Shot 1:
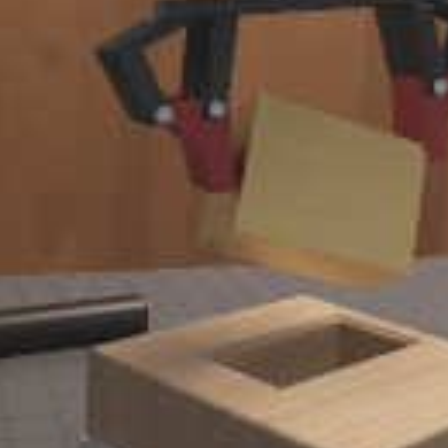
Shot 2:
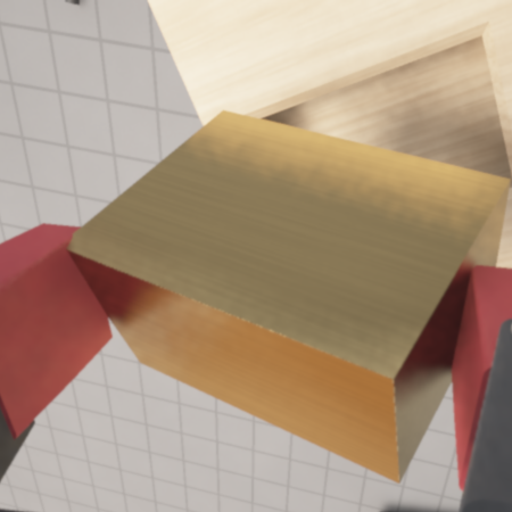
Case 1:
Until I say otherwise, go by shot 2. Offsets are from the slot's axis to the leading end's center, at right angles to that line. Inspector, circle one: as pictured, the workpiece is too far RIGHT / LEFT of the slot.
Right
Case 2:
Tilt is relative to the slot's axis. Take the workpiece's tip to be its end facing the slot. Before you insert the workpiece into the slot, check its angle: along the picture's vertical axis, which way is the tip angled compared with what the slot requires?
Up
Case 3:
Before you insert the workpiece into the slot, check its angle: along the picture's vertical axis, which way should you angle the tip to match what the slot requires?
Down
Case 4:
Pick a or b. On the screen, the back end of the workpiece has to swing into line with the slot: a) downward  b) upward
b
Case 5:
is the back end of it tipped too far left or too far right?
left
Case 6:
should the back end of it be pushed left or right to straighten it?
right
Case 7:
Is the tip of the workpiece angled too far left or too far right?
Too far right
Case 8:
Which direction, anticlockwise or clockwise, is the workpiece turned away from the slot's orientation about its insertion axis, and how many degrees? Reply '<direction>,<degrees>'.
clockwise,23
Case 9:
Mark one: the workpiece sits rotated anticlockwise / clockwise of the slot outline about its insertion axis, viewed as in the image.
clockwise
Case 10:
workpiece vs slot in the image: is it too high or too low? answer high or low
low
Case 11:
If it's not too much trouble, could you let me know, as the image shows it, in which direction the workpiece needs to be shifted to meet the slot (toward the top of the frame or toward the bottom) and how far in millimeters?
Toward the top of the frame, 5 mm
